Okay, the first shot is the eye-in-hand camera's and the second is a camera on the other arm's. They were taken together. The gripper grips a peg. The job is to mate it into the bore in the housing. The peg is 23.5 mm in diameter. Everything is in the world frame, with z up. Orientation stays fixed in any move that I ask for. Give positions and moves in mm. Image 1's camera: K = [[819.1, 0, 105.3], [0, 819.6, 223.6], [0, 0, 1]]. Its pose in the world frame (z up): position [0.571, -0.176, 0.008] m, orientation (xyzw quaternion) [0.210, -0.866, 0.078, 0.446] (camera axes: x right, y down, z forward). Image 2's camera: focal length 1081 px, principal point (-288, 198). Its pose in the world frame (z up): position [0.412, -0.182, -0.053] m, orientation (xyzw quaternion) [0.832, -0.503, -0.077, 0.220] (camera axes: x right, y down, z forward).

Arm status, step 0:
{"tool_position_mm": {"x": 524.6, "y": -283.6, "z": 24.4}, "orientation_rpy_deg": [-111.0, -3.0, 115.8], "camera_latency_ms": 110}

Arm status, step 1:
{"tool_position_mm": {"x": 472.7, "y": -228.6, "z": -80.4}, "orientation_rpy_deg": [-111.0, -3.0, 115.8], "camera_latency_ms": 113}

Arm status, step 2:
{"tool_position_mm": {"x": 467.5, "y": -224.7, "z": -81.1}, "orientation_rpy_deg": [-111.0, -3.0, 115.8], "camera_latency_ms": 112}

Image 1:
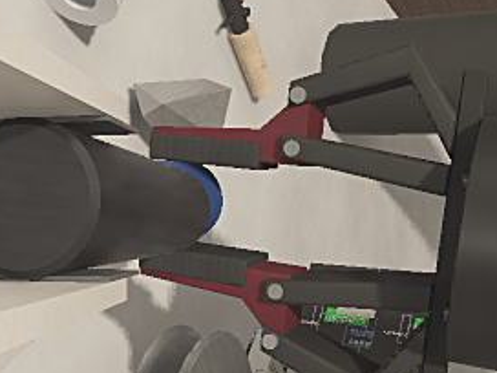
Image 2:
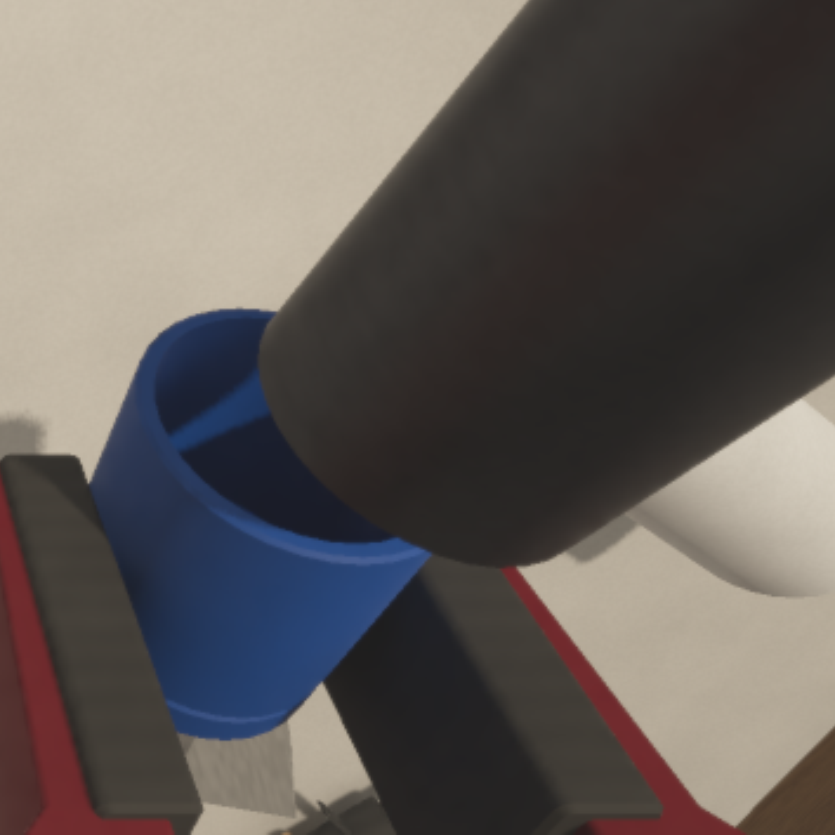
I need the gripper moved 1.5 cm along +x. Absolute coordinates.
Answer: {"x": 482.5, "y": -224.7, "z": -81.1}
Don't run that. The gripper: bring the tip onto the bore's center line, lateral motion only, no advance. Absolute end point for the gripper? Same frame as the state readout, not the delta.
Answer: {"x": 469.3, "y": -223.3, "z": -89.3}
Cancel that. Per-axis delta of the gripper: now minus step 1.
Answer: {"x": -5.2, "y": 3.9, "z": -0.7}
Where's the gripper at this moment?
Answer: {"x": 467.5, "y": -224.7, "z": -81.1}
